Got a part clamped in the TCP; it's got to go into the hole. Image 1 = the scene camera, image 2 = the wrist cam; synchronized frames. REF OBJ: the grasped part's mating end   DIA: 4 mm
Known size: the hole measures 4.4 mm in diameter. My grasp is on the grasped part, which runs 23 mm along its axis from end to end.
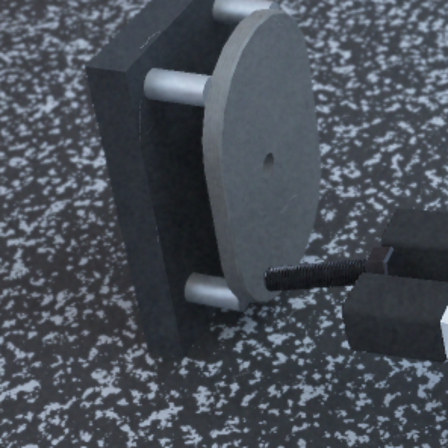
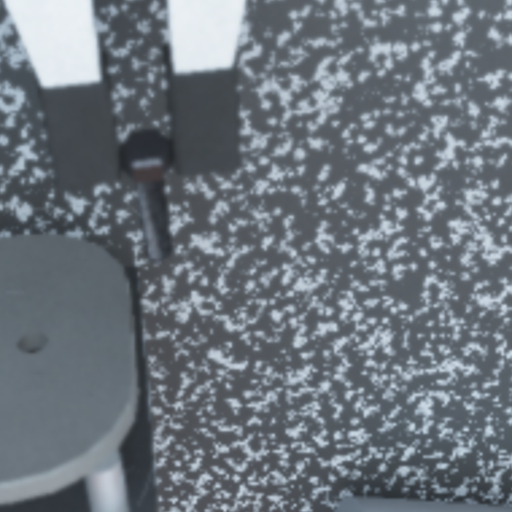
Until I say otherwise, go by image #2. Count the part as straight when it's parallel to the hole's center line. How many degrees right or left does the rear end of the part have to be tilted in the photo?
1.7° right.
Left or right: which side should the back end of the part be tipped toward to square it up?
Right
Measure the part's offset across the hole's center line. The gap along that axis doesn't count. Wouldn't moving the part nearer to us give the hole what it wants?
Yes
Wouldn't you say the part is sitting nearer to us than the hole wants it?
No
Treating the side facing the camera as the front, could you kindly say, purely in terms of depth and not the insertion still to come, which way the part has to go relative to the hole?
Toward the front
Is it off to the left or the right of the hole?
right
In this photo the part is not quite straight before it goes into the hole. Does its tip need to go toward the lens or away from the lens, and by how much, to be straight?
Toward the lens, 16.4°
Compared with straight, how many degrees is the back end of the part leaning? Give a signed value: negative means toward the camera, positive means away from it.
-16.4°
